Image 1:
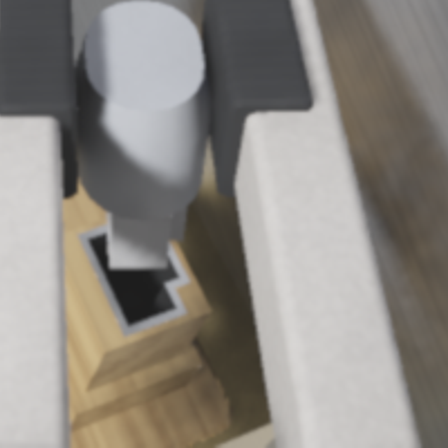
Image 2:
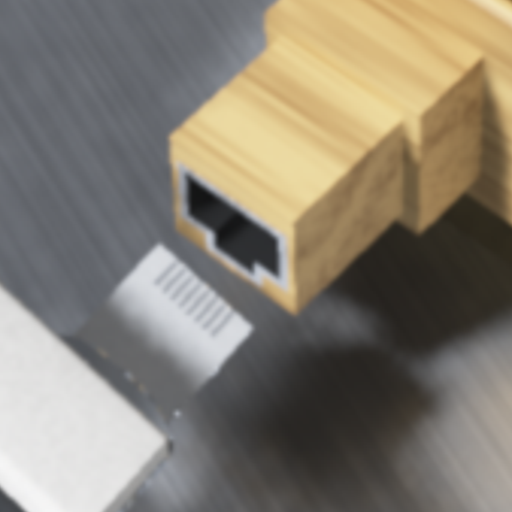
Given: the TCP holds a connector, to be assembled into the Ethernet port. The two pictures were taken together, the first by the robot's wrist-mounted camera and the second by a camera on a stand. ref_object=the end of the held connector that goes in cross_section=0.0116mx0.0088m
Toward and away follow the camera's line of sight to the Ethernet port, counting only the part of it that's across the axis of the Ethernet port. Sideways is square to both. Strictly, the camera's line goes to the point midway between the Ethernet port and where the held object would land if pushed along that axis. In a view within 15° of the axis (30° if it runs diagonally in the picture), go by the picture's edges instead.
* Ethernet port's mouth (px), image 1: [131, 273]
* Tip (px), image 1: [134, 223]
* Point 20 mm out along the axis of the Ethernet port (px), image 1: [165, 203]
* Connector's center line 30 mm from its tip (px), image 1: [142, 76]
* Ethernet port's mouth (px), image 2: [233, 226]
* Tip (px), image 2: [194, 299]
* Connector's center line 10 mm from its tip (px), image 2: [133, 366]
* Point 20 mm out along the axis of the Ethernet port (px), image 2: [89, 359]
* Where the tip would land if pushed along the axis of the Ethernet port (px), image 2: [255, 242]
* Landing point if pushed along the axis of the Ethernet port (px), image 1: [121, 252]

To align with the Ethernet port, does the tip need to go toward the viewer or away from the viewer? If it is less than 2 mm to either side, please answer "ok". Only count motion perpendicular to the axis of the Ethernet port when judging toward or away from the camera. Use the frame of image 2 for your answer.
ok

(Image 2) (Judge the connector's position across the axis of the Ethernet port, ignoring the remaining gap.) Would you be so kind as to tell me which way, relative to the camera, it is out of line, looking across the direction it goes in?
Toward the camera

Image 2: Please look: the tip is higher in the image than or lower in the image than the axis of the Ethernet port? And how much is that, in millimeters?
Lower, 3 mm

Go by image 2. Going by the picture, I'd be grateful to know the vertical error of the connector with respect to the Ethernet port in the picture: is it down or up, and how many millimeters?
Down, 3 mm

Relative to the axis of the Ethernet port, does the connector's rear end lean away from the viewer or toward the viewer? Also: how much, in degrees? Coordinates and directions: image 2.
Toward, 9.6 degrees

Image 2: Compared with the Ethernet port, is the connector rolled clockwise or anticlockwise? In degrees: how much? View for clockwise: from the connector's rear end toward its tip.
Clockwise, 22.8 degrees
